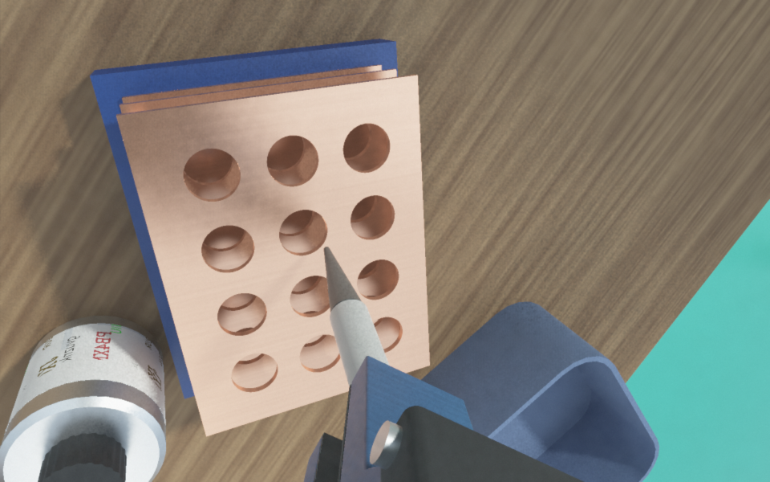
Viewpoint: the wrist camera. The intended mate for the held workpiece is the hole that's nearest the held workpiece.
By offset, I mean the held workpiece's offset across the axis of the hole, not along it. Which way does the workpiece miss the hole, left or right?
right
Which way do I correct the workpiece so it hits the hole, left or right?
left
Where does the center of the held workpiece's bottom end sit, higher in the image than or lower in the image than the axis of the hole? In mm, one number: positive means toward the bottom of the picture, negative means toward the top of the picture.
3.0
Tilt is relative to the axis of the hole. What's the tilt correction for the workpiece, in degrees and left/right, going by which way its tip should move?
6° left
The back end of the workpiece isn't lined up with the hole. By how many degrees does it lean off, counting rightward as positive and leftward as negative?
-6°
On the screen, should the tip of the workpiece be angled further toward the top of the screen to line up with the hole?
No
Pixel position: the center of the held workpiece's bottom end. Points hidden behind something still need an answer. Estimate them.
(326, 249)
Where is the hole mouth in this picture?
(303, 233)
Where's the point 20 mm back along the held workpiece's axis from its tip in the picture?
(340, 290)
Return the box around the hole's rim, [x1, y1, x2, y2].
[279, 209, 327, 255]
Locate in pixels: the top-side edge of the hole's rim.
(302, 209)
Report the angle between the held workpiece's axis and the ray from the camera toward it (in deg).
35
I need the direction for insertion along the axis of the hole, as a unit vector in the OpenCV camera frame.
[-0.37, -0.38, 0.85]
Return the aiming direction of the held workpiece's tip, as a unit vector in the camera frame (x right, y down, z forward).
[-0.27, -0.53, 0.80]
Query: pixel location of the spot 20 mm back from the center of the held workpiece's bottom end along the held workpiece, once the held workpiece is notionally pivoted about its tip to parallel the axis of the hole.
(347, 278)
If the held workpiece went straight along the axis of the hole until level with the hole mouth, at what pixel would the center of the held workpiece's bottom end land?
(319, 239)
